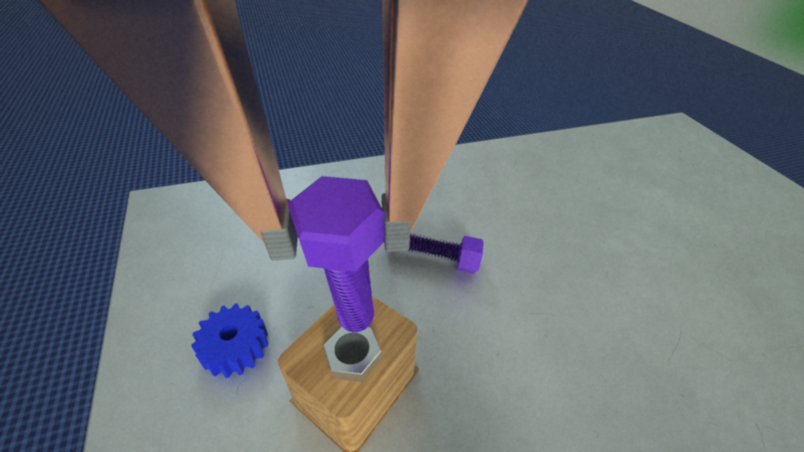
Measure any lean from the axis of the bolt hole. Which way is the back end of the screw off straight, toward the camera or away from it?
Toward the camera, by 8°.
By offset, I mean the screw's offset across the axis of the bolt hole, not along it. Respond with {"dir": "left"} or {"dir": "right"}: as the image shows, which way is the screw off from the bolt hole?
{"dir": "right"}
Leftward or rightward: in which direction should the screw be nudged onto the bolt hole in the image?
Leftward
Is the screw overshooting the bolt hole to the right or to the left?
right
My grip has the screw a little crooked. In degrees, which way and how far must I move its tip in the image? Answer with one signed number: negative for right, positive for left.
2°
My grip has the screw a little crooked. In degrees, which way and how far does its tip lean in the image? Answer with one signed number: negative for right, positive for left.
-2°
